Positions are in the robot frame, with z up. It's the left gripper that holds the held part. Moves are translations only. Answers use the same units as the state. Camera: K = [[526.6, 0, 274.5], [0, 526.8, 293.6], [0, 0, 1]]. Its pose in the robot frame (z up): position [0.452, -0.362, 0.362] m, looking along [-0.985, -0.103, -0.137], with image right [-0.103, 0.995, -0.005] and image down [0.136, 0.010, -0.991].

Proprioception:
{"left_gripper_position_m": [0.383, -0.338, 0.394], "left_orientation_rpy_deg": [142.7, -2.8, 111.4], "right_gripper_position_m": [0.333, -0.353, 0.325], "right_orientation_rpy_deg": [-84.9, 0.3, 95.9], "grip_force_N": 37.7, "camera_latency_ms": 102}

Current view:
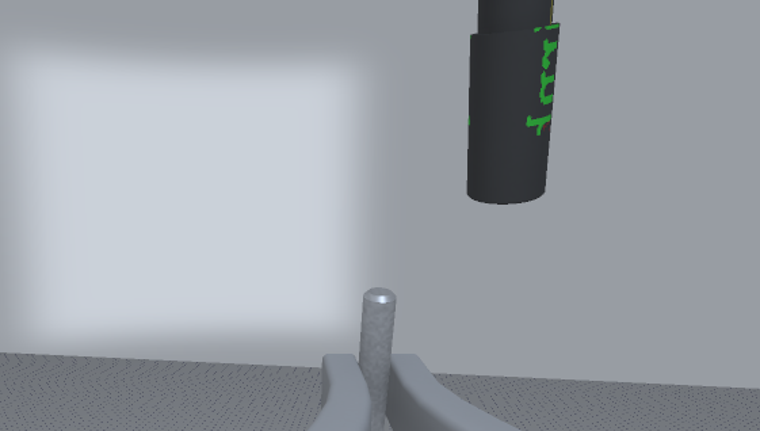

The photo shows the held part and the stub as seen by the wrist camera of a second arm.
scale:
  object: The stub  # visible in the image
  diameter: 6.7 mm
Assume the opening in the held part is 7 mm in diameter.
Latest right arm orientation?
[-84.9, 0.3, 95.9]
